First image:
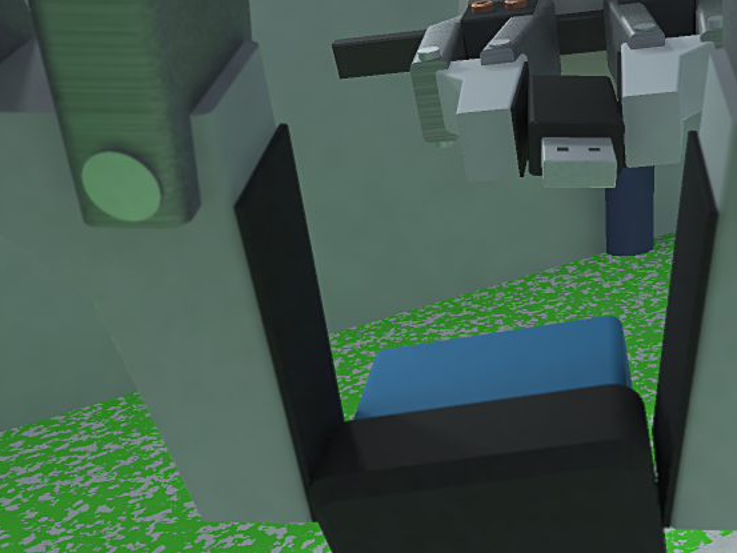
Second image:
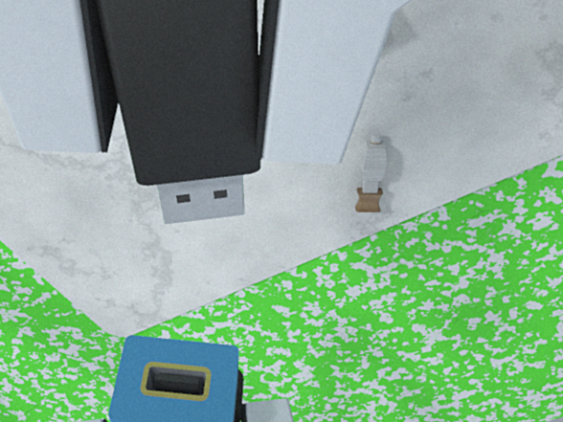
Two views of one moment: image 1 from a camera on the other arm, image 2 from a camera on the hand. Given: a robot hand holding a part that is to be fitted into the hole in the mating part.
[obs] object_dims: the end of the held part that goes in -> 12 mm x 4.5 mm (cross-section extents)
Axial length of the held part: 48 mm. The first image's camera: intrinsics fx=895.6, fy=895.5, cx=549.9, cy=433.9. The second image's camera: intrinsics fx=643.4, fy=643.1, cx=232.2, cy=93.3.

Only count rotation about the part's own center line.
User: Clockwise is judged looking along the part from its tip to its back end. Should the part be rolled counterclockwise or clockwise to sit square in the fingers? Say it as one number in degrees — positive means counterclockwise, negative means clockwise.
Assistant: 8
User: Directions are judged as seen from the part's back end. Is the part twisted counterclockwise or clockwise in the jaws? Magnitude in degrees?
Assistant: 8° counterclockwise
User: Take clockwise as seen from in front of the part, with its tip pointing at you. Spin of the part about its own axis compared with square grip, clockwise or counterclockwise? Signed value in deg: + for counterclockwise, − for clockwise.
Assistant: -8
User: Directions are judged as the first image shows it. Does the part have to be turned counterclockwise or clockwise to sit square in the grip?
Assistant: Counterclockwise
